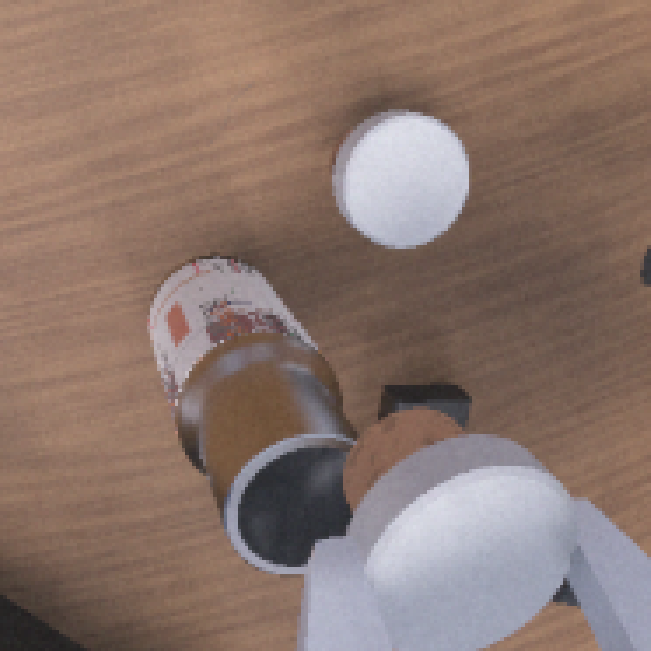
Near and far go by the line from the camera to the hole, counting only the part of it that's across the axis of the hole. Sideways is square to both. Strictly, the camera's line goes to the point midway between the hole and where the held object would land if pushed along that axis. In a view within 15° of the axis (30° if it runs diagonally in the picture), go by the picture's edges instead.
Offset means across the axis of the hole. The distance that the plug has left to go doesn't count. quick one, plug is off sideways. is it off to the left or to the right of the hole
to the right
